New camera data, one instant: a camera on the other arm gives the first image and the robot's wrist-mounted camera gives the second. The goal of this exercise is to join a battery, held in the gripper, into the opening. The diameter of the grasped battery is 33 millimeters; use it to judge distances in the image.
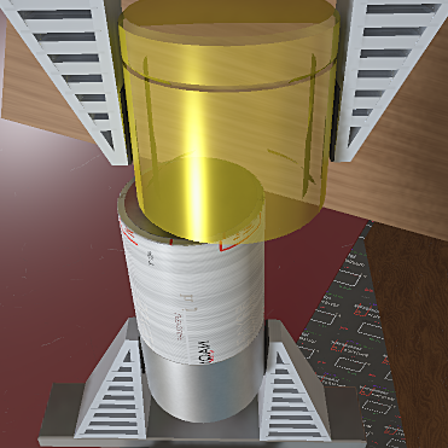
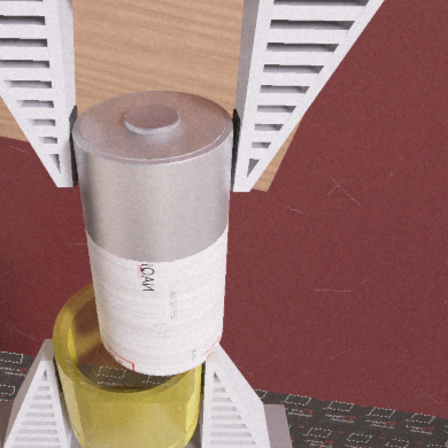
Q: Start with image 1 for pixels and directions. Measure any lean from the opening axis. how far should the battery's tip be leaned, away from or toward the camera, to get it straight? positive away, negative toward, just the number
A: +4°

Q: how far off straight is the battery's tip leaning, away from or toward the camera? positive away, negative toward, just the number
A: -4°

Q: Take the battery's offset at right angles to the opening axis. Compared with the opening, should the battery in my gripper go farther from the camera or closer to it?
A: It should go closer to the camera.

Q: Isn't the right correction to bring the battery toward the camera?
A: Yes

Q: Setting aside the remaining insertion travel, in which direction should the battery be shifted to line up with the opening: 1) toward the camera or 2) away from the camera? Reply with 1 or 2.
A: 1

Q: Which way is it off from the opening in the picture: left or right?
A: Left

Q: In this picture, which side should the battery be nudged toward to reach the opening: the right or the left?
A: It should be nudged toward the right.
